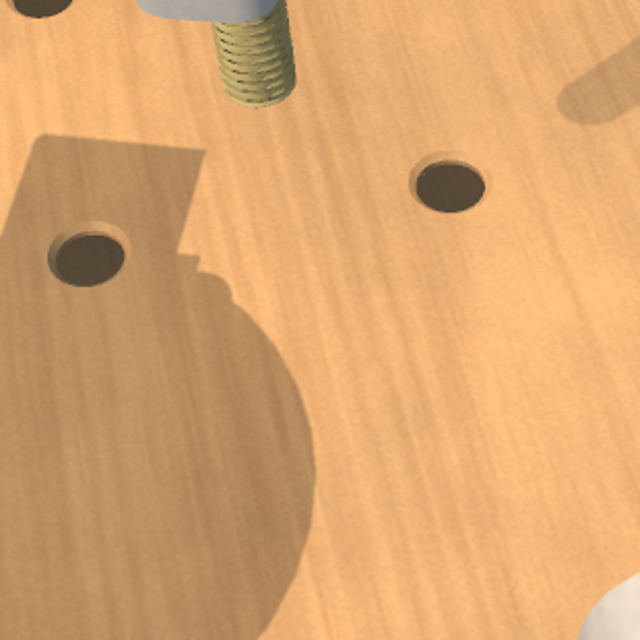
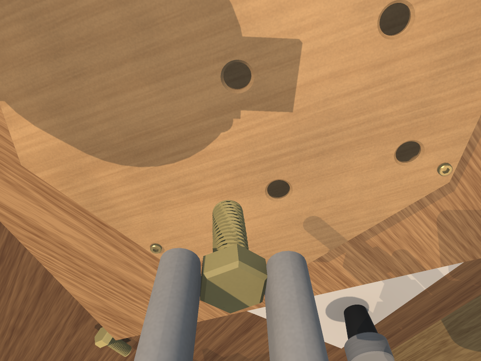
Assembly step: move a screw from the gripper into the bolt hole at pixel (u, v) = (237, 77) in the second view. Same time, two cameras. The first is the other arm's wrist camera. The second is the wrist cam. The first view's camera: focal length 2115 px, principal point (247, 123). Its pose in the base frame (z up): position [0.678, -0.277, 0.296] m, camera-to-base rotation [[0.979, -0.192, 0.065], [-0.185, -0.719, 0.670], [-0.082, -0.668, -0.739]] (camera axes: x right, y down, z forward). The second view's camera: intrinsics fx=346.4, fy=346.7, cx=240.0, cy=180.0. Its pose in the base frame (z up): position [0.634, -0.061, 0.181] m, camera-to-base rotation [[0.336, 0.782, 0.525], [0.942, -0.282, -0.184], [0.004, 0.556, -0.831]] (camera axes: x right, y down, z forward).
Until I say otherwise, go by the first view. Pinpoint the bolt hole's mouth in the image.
(89, 253)

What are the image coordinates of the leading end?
(260, 84)

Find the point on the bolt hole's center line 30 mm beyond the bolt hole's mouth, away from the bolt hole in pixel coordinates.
(59, 119)

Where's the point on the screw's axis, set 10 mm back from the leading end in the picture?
(250, 26)

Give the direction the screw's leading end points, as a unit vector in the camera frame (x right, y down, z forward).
[0.12, 0.72, 0.68]

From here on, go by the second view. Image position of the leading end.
(227, 212)

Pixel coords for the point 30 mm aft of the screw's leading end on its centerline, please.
(233, 284)

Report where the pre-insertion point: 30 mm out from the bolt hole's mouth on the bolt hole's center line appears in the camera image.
(237, 107)

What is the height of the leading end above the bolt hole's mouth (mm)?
43.0 mm

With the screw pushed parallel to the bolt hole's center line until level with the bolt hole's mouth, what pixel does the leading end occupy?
(230, 147)

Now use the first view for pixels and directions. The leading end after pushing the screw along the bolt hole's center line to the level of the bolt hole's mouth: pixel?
(283, 284)

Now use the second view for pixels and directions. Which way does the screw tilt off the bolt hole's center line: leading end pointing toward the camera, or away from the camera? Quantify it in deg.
away, 3.3°

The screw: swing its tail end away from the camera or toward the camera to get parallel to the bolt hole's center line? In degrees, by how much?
away, 3.3°

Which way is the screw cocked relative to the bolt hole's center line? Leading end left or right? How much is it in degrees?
left, 4.2°

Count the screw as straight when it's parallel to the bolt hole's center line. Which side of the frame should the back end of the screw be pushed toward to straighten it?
Left

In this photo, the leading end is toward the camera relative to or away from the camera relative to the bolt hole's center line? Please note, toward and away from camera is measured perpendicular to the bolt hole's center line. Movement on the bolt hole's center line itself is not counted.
away

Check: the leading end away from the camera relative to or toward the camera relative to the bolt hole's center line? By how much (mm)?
away, 29.9 mm
